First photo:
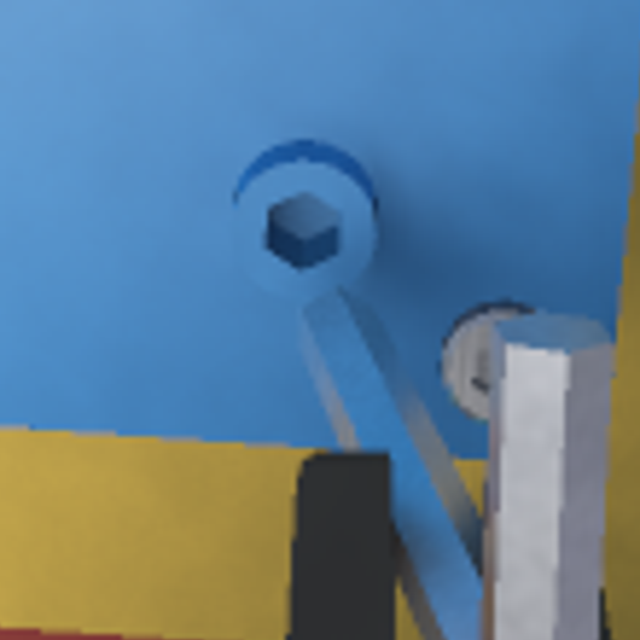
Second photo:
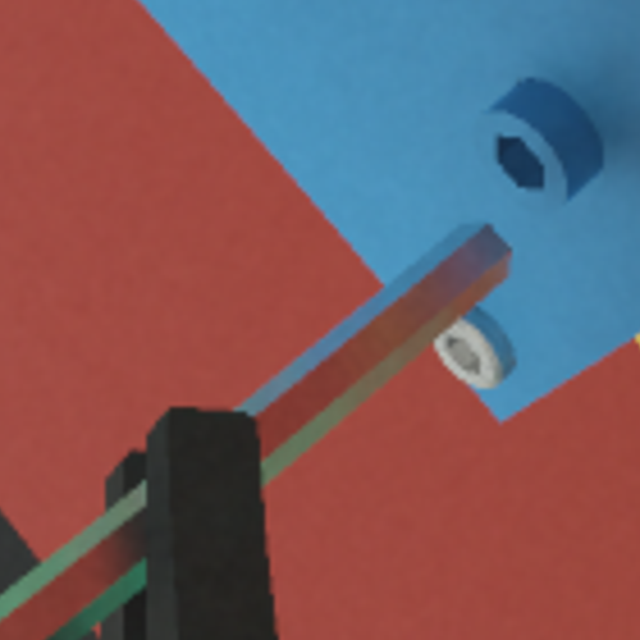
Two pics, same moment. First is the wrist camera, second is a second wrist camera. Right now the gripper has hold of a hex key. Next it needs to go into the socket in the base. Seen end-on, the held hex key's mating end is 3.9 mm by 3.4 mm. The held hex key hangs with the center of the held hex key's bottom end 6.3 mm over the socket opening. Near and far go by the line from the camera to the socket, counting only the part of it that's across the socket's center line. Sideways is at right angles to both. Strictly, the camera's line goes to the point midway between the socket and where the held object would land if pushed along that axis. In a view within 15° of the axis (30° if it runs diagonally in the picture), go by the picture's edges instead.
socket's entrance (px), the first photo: (303, 231)
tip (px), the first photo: (335, 325)
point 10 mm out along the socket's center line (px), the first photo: (298, 301)
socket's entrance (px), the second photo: (519, 162)
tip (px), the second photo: (487, 247)
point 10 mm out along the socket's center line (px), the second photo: (403, 263)
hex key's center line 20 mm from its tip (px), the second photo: (251, 445)
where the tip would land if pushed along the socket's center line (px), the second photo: (559, 183)
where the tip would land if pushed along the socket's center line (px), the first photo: (337, 280)

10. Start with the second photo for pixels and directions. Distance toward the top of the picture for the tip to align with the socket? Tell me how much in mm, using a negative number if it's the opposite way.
2.4

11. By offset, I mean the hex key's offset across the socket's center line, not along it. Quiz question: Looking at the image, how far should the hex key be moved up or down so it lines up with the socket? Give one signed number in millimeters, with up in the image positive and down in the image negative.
+2.4 mm

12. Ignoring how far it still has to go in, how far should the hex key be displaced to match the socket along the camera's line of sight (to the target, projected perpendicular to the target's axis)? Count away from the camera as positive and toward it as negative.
+1.7 mm

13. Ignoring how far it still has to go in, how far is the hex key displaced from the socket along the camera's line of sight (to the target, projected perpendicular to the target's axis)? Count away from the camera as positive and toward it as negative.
-1.7 mm

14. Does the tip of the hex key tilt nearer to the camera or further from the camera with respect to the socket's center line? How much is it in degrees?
10 deg further

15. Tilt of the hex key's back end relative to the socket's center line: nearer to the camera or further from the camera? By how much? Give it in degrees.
10 deg nearer

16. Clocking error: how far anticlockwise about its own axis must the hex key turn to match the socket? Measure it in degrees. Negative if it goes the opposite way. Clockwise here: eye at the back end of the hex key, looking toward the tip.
-2

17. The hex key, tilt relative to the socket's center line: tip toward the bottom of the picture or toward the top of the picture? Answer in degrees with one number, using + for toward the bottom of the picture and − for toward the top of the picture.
1
